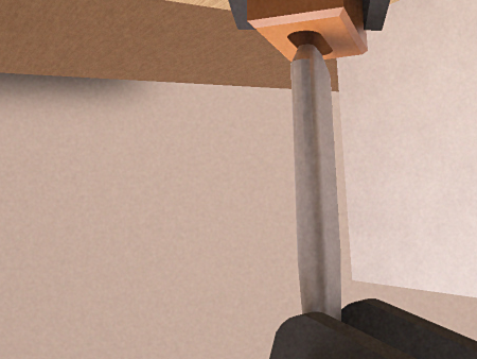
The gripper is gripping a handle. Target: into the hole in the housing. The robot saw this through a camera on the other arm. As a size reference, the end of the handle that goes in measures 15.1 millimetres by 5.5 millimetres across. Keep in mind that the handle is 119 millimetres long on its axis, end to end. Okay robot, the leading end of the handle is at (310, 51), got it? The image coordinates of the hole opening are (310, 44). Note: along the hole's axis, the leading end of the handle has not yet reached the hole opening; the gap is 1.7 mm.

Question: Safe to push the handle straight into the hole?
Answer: Yes. It's lined up and straight, so slide it straight in.

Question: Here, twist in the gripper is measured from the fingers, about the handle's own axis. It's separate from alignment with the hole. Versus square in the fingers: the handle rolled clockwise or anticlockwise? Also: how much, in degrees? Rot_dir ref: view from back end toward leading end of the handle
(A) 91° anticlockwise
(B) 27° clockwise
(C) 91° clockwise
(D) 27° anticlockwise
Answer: B
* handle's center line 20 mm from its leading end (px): (315, 148)
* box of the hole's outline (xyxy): [287, 30, 332, 56]
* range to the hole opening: 11.1 cm
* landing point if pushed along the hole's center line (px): (310, 43)
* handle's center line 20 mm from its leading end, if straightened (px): (315, 148)
